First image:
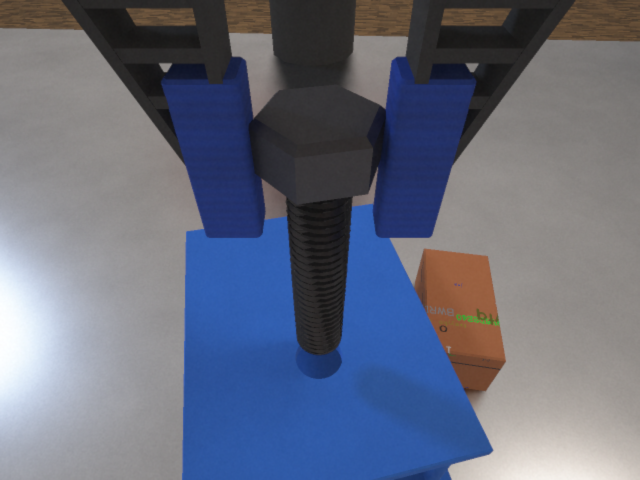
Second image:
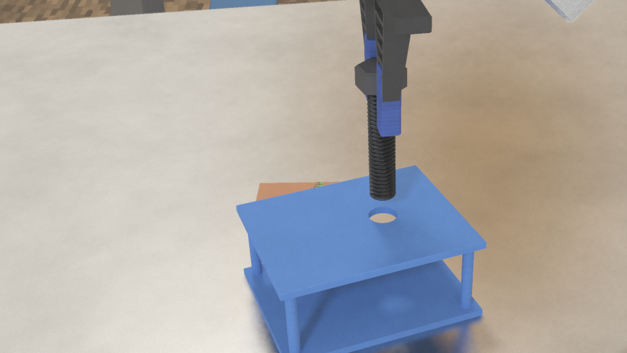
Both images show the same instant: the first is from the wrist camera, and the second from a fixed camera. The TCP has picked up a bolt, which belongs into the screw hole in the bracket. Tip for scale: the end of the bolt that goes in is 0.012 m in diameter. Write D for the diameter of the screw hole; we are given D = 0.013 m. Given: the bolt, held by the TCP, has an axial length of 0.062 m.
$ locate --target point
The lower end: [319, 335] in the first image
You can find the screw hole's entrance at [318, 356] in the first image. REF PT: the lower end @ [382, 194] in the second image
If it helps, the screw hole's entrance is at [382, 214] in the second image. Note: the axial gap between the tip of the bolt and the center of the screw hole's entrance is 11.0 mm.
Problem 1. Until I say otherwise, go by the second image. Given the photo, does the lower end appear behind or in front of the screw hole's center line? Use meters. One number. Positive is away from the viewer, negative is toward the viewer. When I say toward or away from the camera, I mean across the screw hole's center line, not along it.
0.000

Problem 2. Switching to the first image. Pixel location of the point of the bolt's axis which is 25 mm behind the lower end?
[319, 273]

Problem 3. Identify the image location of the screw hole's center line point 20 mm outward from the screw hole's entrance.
[318, 315]

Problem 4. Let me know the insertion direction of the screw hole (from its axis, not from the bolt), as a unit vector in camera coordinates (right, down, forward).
[0.00, 0.70, 0.71]

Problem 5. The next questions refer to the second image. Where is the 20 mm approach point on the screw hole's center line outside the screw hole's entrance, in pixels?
[382, 176]

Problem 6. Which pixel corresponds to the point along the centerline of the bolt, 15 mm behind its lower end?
[382, 164]

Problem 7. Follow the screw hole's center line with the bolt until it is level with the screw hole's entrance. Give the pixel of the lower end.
[382, 214]

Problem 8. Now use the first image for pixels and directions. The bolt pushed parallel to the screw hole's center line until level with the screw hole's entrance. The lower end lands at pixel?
[319, 356]
